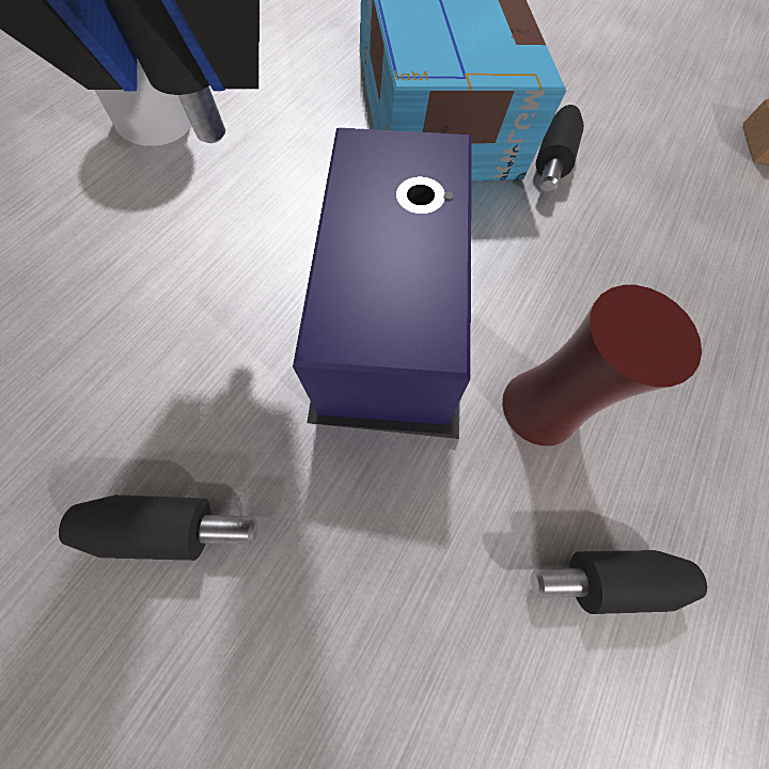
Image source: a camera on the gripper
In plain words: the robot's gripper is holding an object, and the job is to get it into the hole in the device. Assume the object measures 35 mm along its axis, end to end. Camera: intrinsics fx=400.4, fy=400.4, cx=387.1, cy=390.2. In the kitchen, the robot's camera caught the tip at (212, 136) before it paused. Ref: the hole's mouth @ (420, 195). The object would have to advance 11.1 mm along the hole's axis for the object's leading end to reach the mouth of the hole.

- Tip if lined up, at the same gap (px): (425, 146)
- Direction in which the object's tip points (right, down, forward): [0.01, 0.38, 0.92]
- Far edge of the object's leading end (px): (212, 129)
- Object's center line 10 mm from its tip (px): (188, 78)
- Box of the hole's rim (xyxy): [406, 184, 434, 205]
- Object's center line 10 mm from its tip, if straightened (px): (188, 78)
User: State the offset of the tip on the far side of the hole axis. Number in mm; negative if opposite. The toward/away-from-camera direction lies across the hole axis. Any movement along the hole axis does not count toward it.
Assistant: 9.8
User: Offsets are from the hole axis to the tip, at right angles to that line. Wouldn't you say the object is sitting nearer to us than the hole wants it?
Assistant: No
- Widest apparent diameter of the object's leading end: 21 px
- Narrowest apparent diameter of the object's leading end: 13 px
